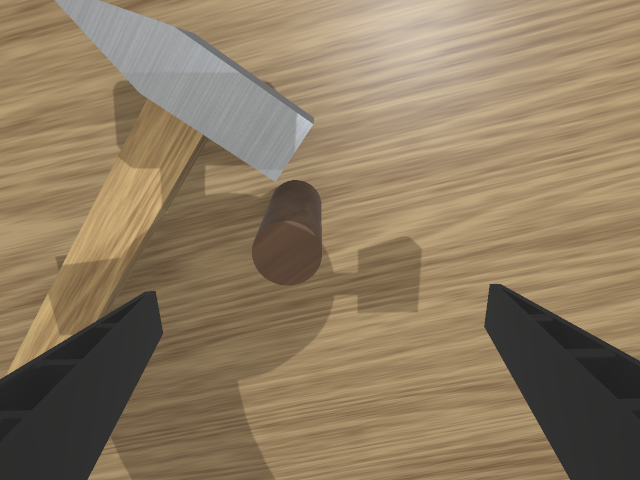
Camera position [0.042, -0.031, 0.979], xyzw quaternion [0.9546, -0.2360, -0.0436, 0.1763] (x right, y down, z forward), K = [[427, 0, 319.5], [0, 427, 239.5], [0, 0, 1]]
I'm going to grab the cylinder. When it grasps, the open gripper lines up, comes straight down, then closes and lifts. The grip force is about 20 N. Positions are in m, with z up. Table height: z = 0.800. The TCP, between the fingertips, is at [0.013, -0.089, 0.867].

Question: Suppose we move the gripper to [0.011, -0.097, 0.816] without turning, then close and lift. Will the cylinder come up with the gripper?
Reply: No.
